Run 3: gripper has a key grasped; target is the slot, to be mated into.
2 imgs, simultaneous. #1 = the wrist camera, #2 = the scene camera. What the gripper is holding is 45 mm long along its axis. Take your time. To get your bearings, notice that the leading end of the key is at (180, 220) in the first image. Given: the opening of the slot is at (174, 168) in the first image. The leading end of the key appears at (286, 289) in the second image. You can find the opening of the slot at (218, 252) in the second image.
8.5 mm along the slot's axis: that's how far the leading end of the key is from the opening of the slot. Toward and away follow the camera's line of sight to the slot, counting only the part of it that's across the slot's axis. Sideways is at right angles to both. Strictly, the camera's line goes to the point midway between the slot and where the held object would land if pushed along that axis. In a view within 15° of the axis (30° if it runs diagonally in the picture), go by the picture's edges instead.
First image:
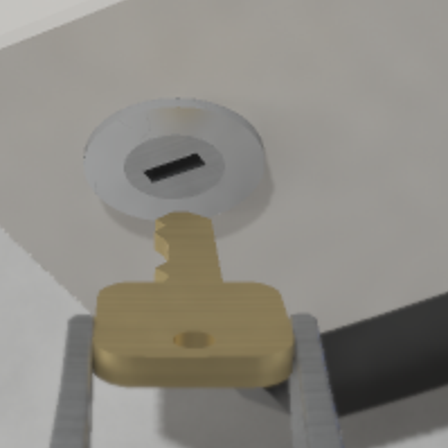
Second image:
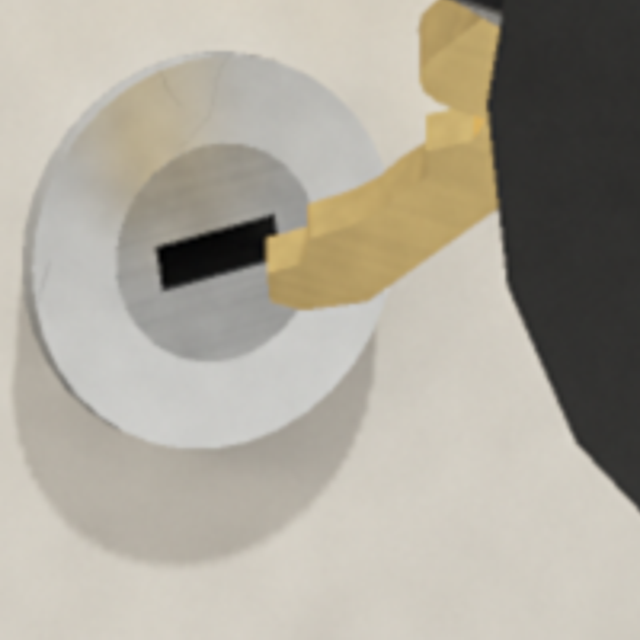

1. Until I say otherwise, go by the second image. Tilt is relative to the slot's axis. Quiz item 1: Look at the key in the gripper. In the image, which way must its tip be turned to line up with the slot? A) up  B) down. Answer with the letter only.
A

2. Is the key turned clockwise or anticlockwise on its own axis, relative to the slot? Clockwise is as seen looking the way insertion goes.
clockwise

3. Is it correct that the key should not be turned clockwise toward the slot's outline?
Yes

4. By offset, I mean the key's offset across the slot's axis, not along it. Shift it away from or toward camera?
Toward

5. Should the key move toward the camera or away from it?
toward
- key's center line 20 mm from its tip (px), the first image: (185, 276)
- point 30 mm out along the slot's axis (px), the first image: (177, 358)
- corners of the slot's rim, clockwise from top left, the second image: (154, 246), (274, 213), (281, 258), (161, 292)
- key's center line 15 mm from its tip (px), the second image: (425, 187)
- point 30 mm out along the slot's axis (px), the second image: (449, 342)
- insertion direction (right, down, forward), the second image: [-0.53, -0.09, 0.84]
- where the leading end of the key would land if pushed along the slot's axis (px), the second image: (225, 264)
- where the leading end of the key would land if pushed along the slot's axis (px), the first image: (179, 170)

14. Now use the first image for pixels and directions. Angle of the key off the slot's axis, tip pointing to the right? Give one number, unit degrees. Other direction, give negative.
-1
